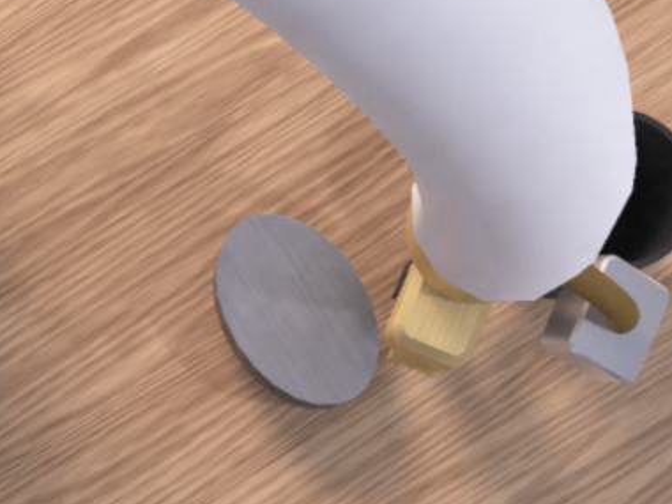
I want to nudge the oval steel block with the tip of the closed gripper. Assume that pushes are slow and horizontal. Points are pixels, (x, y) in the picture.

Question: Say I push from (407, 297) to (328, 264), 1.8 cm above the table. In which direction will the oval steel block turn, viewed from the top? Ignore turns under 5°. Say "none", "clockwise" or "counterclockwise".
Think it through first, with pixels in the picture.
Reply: In the picture, it goes mostly left.
The center of mass is at (293, 313).
The push's line passes above the center of mass.
Pushing left, above the center of mass, turns it counterclockwise.
Answer: counterclockwise
